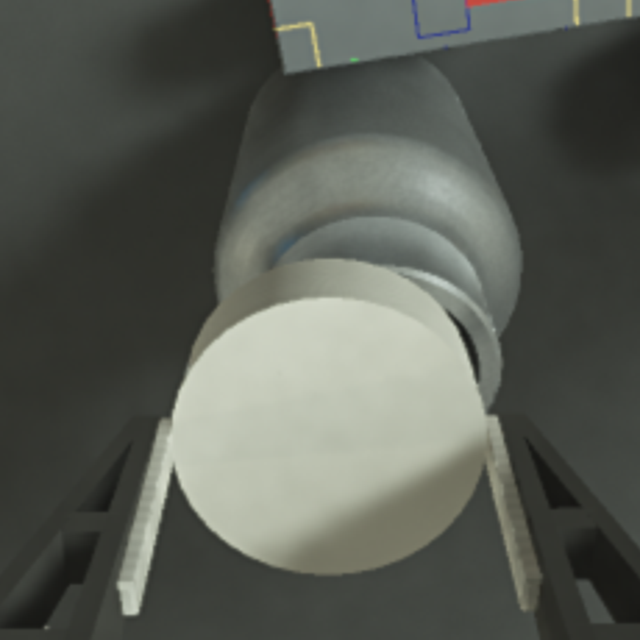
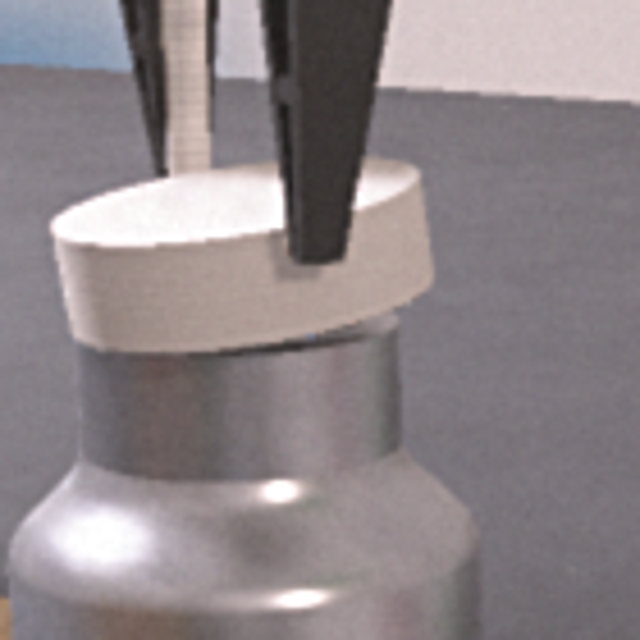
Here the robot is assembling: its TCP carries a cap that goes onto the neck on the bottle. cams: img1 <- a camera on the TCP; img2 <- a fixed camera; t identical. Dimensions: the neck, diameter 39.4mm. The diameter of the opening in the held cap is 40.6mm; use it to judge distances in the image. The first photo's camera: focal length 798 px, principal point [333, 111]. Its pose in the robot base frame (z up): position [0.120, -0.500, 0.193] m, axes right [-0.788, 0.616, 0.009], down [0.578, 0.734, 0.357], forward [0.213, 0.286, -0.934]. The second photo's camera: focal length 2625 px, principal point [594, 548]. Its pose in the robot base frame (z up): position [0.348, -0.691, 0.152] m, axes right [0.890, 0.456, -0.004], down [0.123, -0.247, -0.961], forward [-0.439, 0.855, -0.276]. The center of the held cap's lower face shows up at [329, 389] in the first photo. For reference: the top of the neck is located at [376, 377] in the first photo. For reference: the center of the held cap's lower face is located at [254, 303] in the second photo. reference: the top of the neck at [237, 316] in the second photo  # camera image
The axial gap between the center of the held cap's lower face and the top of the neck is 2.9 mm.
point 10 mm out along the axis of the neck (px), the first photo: [380, 423]
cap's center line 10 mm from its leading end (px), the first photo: [329, 430]
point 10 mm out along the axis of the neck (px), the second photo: [234, 235]
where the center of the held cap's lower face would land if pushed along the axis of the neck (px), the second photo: [255, 327]
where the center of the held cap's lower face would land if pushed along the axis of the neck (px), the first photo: [329, 376]
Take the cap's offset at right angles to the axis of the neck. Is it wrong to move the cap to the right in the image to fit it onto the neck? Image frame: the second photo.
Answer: Yes
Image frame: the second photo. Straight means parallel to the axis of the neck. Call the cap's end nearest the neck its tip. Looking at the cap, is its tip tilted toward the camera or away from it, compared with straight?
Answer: away
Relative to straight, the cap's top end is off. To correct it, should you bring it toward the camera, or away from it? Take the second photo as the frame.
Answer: away
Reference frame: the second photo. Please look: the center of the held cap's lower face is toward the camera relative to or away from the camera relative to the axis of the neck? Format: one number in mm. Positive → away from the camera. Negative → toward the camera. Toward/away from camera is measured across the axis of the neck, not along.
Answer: -7.2
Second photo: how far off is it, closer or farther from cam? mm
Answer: closer, 7.2 mm
